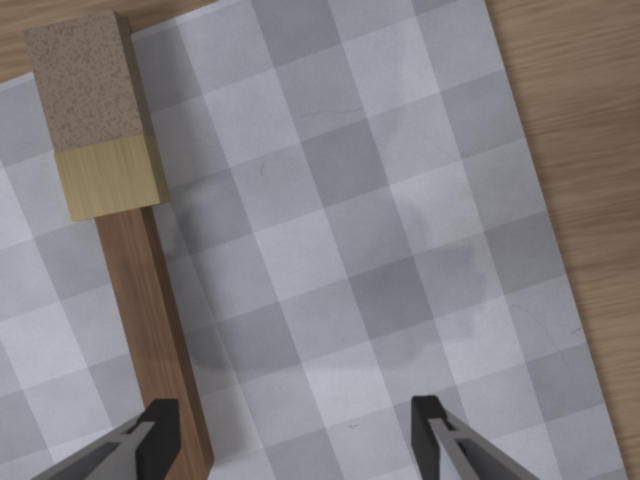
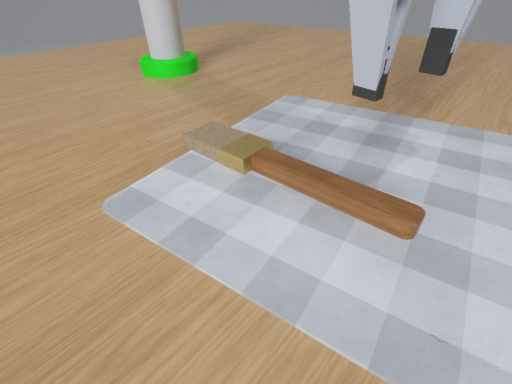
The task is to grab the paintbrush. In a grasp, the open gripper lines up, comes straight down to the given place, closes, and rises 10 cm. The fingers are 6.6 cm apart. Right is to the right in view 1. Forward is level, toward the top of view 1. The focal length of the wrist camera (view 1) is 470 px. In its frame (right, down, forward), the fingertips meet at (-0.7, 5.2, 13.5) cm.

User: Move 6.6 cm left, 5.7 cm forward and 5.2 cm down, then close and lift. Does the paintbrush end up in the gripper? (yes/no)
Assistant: yes

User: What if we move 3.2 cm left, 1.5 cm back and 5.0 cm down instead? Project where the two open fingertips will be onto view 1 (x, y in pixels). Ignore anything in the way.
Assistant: (139, 397) and (305, 395)

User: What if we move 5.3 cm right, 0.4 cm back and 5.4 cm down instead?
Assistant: (354, 366) and (519, 364)
